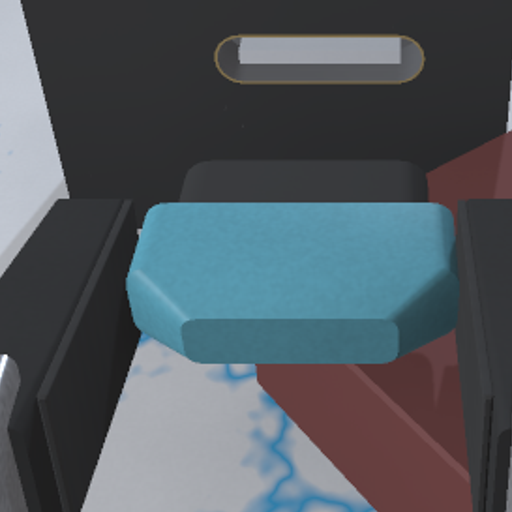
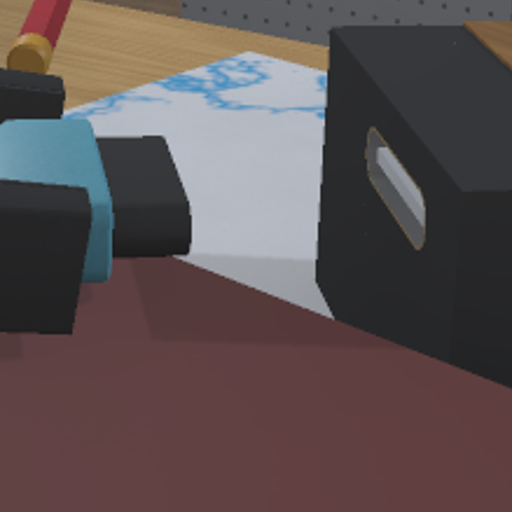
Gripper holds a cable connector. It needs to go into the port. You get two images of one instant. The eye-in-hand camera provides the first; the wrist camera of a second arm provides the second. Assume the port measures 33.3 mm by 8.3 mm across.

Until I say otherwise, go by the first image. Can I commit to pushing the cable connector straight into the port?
Yes. It's lined up and straight, so guide it straight in.
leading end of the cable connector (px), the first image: (306, 183)
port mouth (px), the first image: (319, 59)
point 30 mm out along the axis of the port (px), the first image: (308, 170)
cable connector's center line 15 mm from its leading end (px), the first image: (299, 257)
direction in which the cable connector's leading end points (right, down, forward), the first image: [0.00, -0.60, 0.80]
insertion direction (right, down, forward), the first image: [0.00, -0.60, 0.80]
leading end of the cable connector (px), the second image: (175, 192)
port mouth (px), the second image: (394, 185)
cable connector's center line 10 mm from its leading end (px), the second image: (105, 194)
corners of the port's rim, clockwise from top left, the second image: (369, 122), (426, 200), (422, 255), (366, 172)
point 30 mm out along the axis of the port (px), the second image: (194, 191)
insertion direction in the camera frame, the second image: [0.97, 0.01, 0.25]
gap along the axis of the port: 32.7 mm
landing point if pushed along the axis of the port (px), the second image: (394, 185)
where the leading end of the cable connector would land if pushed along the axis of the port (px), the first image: (319, 60)
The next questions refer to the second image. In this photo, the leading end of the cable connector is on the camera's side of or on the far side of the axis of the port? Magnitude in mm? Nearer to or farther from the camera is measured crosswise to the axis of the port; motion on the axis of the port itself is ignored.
0.1 mm to the far side
